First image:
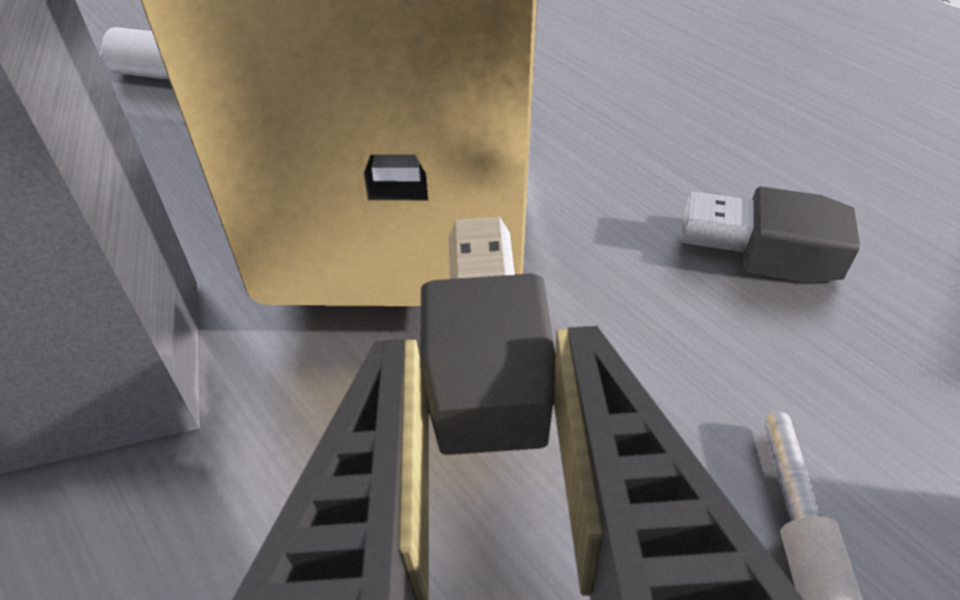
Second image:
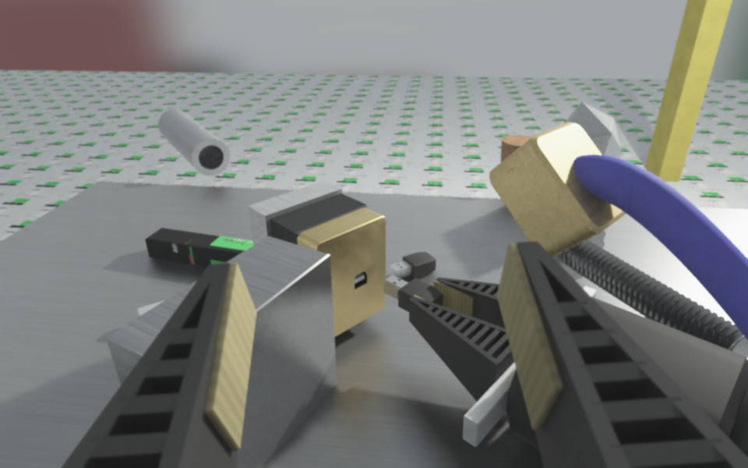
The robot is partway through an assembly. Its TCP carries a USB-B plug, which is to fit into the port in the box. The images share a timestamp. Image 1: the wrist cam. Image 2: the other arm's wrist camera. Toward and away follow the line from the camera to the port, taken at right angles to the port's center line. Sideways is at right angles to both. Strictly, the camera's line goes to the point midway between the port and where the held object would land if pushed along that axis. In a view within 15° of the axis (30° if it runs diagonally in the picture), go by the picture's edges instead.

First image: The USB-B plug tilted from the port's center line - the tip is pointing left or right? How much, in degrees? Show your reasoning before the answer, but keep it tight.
Tip at (479, 237)
20 mm back along its center line: (487, 357)
If it were straight, that would be at (475, 357)
The difference has a component of 11.8 px right
At about 8.8 px/mm, that's 11.8 / 8.8 = 1.3 mm
Its tail end leans asin(1.3 / 20) = 4° that way, so its tip points left
So: 4° left
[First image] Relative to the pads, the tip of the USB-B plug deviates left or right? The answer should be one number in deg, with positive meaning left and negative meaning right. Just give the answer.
0
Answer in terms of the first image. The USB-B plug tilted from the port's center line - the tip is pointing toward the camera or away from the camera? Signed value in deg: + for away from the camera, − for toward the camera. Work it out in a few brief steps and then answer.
If it were straight, the USB-B plug would be seen about 43° from end-on
It's seen about 43° from end-on
Its tail end leans 43 - 43 = 0°
So: 0
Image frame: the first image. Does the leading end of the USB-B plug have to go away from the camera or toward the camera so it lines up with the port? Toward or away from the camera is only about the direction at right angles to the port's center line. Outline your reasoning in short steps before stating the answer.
The first image: tip at (479, 237), port at (395, 178)
The second image: tip at (388, 283), port at (360, 279)
Let g be the gap along the axis, d the offset away from the first image's camera, and s the offset to the right in the first image
s ≈ 11.9 mm
In the first image it looks 5.8 mm out along the axis: 0.62 g + 0.78 d - 0.07 s = 5.8
In the second image it looks -5.8 mm across the axis (down is positive): 0.79 d - 0.61 s = -5.8
Solving: g = 8.4 mm, d = 1.8 mm
So: toward
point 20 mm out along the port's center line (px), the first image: (378, 283)
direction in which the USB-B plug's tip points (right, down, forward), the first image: [-0.05, -0.74, 0.68]
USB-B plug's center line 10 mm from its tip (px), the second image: (403, 290)
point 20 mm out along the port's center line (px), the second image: (388, 296)
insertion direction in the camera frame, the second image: [-0.68, -0.33, 0.65]
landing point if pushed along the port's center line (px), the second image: (377, 276)
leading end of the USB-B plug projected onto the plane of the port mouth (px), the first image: (480, 197)
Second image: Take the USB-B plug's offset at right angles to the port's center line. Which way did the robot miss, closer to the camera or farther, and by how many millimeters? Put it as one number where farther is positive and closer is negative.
+10.7 mm
